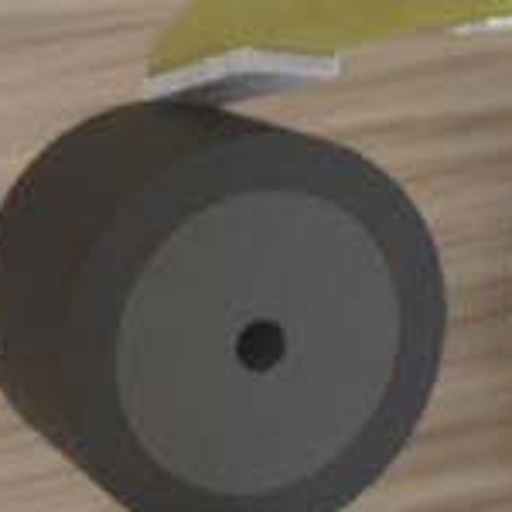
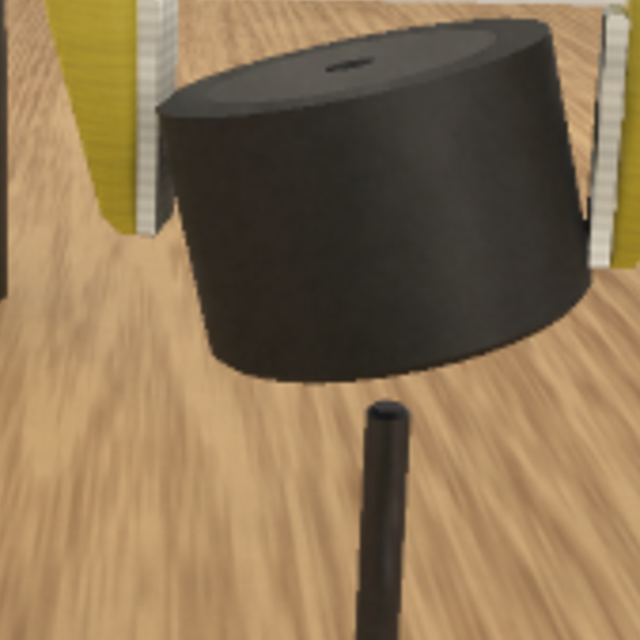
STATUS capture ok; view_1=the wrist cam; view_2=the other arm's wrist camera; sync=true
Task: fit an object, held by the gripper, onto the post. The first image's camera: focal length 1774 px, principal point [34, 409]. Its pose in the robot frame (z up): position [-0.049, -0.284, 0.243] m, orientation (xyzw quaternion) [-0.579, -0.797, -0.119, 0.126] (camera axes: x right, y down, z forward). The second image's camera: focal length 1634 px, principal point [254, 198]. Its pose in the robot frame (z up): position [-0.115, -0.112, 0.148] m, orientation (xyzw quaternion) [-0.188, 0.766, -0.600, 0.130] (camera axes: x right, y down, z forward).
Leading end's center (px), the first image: [150, 285]
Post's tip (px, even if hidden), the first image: [124, 292]
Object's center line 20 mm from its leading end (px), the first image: [258, 344]
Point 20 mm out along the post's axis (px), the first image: [225, 288]
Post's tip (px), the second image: [388, 405]
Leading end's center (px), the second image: [399, 313]
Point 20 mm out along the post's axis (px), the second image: [400, 164]
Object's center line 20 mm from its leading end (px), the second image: [351, 70]
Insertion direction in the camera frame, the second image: [-0.03, 0.97, 0.25]
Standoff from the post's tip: 7.6 mm
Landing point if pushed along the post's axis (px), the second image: [395, 402]
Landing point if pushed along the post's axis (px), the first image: [115, 287]
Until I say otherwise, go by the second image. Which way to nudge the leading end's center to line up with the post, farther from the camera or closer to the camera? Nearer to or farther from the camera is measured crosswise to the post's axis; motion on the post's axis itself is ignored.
Closer
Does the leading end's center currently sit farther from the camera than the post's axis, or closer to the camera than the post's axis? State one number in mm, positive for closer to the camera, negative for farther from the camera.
-0.8
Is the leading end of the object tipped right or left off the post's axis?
Right
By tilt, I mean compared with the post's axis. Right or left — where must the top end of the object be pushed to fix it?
It must be pushed to the right.
